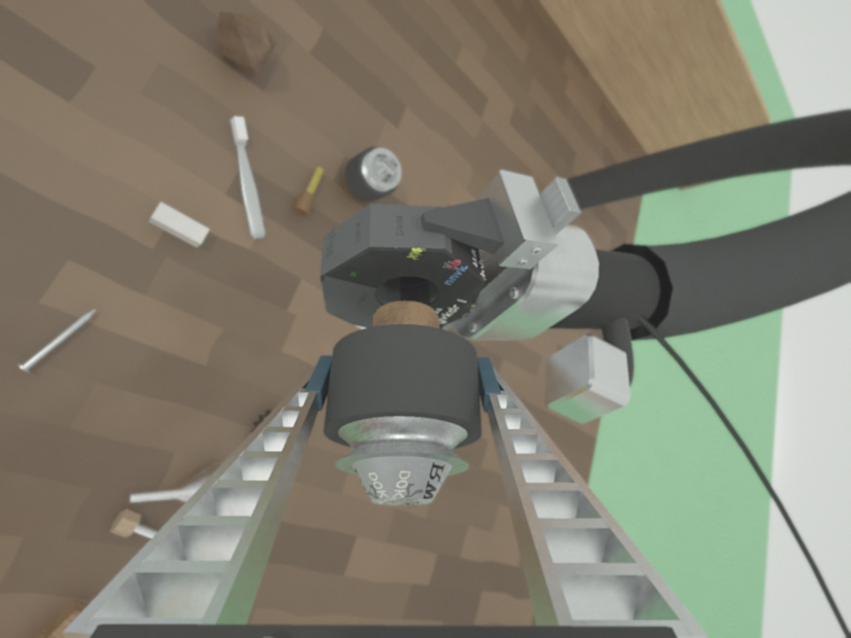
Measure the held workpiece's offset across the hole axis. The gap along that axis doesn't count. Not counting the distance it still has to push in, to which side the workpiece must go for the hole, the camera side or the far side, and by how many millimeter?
To the far side, 2.1 mm.

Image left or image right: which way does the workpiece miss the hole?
Image left

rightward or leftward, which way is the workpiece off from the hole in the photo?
leftward

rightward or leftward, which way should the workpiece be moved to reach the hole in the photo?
rightward

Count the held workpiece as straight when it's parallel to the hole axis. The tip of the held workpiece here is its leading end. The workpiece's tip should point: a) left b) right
a

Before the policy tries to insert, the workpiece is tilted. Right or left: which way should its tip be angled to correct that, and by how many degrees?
Left, 2.8 degrees

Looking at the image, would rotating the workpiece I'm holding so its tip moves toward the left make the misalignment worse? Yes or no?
No
